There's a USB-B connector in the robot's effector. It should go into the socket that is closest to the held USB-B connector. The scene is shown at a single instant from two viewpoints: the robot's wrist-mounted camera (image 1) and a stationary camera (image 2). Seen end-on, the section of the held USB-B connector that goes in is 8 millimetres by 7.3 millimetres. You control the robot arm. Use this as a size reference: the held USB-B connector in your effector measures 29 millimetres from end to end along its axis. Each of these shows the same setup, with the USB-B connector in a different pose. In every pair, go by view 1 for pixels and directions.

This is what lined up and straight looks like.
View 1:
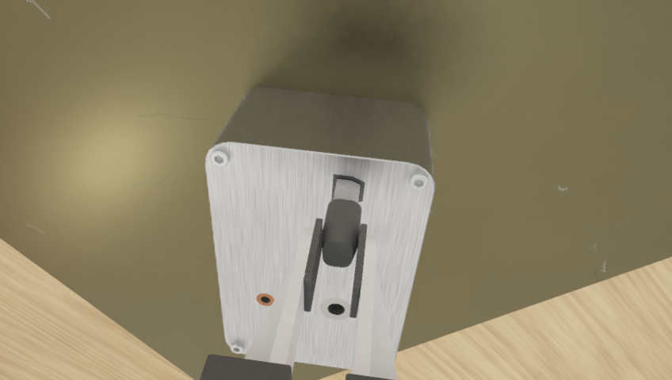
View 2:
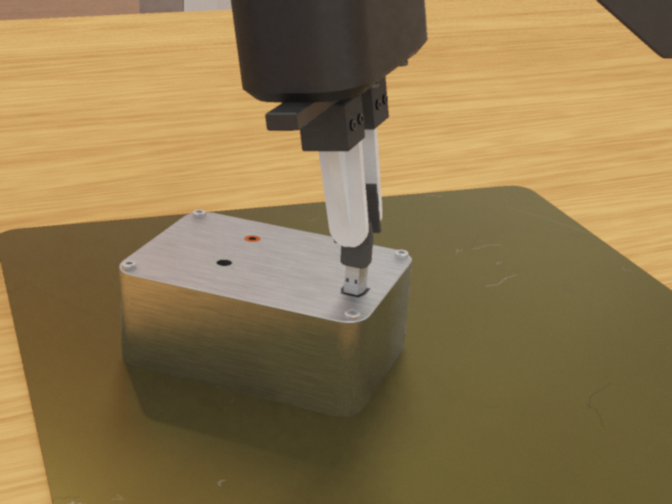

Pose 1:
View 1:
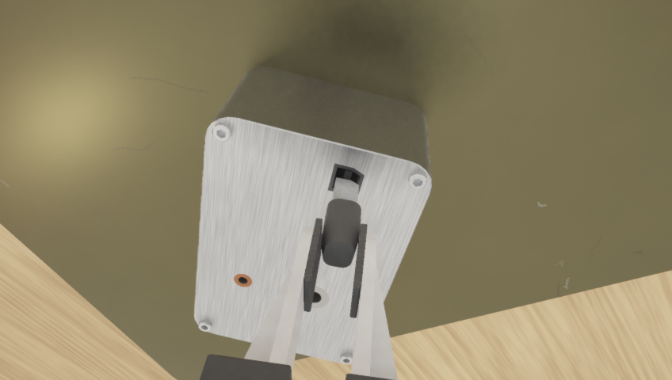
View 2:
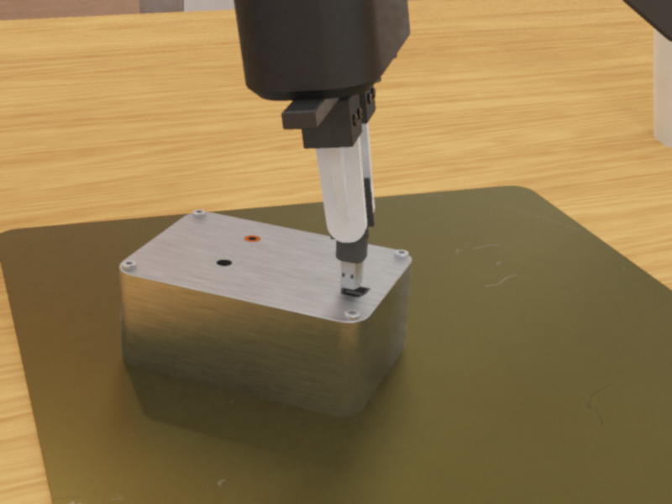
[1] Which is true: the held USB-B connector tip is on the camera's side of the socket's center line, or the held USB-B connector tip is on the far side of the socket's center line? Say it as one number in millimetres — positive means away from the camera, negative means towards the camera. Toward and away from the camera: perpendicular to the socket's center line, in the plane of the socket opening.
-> 1.7
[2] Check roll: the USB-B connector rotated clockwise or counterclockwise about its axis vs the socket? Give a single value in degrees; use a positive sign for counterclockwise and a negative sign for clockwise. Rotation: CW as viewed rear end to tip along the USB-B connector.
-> 2
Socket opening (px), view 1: (346, 180)
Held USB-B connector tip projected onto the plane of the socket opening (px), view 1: (346, 185)
